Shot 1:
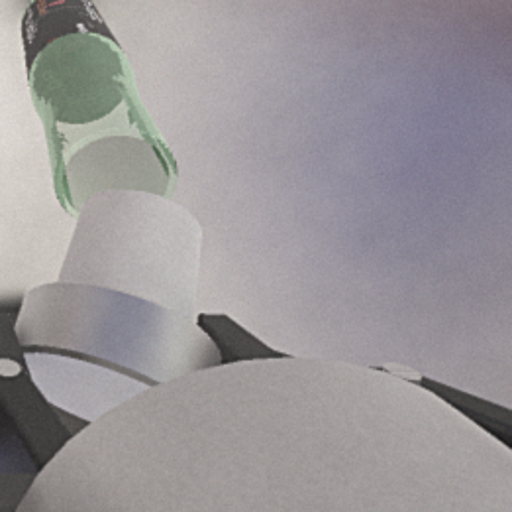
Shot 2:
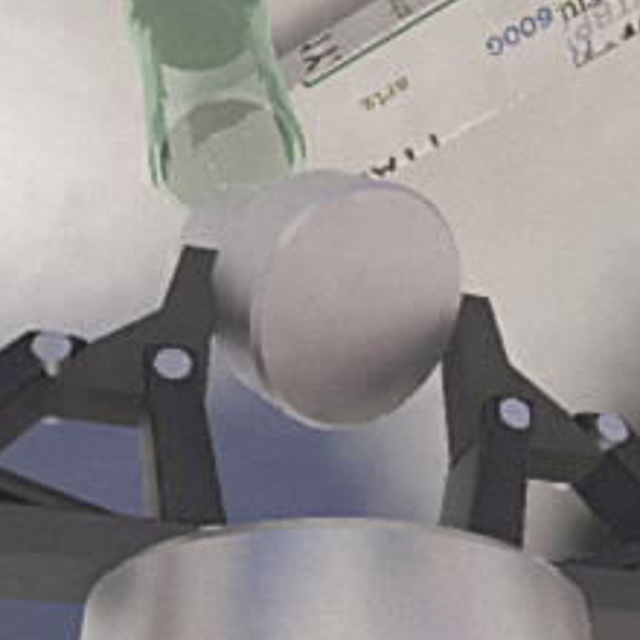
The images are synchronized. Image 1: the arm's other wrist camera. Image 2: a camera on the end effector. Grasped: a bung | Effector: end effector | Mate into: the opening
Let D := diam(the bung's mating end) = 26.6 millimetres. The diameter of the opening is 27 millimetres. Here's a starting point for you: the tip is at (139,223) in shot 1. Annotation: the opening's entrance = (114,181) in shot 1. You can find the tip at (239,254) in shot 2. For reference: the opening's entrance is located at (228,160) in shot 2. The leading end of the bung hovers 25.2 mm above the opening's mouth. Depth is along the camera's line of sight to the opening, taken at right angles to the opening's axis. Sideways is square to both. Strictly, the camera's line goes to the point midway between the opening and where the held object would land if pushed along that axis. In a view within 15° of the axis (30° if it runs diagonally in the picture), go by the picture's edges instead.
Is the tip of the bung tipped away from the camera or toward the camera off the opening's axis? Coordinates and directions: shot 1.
Toward
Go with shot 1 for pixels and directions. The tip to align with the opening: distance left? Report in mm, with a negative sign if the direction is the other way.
1.9
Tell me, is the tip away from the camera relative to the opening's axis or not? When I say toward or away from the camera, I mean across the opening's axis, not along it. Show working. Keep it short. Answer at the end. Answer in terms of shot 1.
Shot 1: tip at (139,223), opening at (114,181)
Shot 2: tip at (239,254), opening at (228,160)
Let g be the gap along the axis, d the offset away from shot 1's camera, and s the offset to the right in shot 1
s ≈ 1.9 mm
In shot 1 it looks 10.4 mm out along the axis: 0.53 g + 0.85 d - 0.01 s = 10.4
In shot 2 it looks 16.6 mm out along the axis: 0.54 g - 0.84 d + 0.07 s = 16.6
Solving: g = 25.2 mm, d = -3.4 mm
Final answer: No
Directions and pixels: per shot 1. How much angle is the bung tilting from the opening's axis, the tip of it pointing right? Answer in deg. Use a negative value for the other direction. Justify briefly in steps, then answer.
Tip at (139,223)
30 mm back along its center line: (111,349)
If it were straight, that would be at (175,319)
The difference has a component of 73.4 px left
At about 5.59 px/mm, that's 73.4 / 5.59 = 13.1 mm
Its back end leans asin(13.1 / 30) = 26° that way, so its tip points right
Final answer: 26
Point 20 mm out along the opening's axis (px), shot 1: (130,224)
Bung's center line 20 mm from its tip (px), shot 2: (296,279)
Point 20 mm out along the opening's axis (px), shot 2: (241,219)
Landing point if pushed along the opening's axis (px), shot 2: (224,177)
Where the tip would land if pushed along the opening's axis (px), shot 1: (118,168)
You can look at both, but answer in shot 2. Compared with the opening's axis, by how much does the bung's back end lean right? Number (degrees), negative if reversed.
24
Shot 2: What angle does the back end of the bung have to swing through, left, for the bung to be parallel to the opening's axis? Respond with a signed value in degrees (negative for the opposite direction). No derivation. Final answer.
24
